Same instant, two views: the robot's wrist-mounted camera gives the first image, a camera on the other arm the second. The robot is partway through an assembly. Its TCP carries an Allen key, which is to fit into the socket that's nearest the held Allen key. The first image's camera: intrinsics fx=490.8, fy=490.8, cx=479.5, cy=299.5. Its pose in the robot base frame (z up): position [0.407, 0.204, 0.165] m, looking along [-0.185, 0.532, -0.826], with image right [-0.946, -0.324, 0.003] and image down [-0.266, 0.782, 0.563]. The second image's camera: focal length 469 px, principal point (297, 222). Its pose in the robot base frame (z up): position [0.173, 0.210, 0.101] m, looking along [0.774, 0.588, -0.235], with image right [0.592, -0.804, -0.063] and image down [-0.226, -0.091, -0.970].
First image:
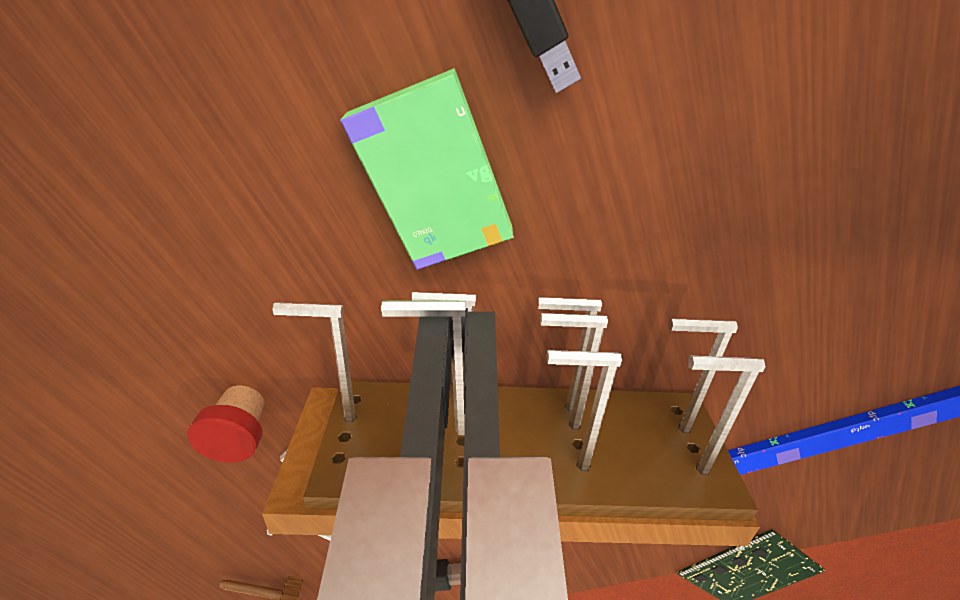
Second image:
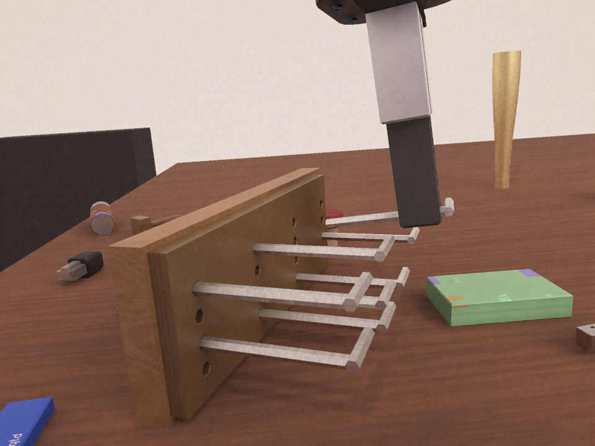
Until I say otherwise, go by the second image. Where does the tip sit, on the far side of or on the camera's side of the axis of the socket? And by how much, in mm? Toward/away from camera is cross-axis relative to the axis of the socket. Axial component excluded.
Far side, 0.6 mm
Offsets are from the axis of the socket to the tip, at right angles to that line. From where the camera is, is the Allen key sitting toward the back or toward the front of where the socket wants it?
back
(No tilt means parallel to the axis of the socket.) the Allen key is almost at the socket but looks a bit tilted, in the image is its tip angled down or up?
its tip is angled down.
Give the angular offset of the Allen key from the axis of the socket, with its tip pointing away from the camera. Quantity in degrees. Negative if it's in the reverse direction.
-1
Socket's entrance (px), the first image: (462, 461)
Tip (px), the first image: (461, 430)
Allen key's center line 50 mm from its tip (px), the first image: (457, 333)
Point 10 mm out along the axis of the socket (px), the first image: (462, 444)
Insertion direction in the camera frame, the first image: [-0.05, 0.83, 0.56]
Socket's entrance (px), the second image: (294, 222)
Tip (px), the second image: (326, 223)
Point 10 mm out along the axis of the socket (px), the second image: (312, 222)
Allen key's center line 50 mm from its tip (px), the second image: (426, 212)
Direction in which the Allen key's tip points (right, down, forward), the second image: [-0.94, 0.10, 0.33]
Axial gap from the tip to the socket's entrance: 17.4 mm
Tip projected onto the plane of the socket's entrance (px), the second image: (294, 222)
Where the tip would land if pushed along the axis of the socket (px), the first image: (460, 461)
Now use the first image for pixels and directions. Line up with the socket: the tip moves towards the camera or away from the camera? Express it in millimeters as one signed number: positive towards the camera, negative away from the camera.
0.3
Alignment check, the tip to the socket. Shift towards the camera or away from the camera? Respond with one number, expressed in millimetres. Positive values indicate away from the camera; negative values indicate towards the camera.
-0.3
